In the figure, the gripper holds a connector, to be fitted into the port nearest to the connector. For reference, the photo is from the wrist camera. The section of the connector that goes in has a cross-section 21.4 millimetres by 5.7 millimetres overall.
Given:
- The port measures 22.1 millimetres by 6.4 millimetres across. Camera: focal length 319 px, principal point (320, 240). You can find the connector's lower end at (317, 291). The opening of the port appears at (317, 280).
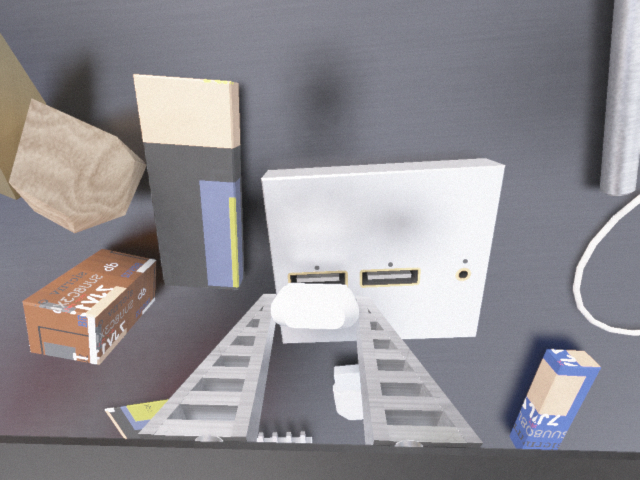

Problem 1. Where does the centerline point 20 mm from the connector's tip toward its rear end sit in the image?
(315, 305)

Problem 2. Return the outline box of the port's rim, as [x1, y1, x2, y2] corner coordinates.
[289, 272, 345, 288]

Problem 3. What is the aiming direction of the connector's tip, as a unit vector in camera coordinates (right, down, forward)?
[0.02, -0.05, 1.00]

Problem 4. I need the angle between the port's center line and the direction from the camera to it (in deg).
31

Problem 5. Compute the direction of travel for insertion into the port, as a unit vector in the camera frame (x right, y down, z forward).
[0.01, -0.40, 0.92]

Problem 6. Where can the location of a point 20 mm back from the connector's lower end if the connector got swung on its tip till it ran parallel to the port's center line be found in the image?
(315, 326)

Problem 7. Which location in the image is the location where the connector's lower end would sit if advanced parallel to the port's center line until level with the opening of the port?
(317, 278)

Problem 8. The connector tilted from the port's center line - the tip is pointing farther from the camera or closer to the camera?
farther

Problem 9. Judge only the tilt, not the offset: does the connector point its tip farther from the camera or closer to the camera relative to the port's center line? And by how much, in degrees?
21° farther

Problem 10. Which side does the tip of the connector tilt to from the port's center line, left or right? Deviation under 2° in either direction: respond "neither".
neither

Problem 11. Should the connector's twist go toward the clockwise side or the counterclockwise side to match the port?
counterclockwise

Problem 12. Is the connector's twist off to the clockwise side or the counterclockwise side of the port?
clockwise

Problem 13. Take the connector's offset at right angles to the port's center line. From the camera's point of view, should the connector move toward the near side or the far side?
Toward the far side.

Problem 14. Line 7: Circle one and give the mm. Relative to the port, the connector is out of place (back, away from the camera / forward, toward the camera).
Forward, toward the camera, 1.2 mm
